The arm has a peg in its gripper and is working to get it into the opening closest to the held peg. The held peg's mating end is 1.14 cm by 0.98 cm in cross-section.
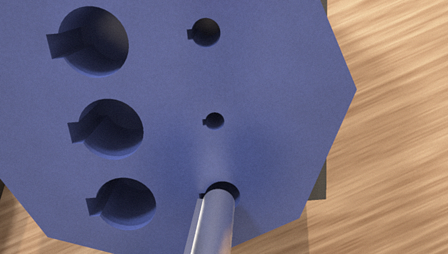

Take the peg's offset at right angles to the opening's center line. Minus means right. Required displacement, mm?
-1 mm
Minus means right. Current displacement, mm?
1 mm
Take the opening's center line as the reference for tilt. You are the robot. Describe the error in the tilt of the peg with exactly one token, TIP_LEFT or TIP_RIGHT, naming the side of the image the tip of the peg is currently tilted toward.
TIP_RIGHT
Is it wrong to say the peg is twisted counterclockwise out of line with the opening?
Yes
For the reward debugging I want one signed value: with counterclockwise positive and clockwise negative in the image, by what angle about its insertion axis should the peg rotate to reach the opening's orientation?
5°
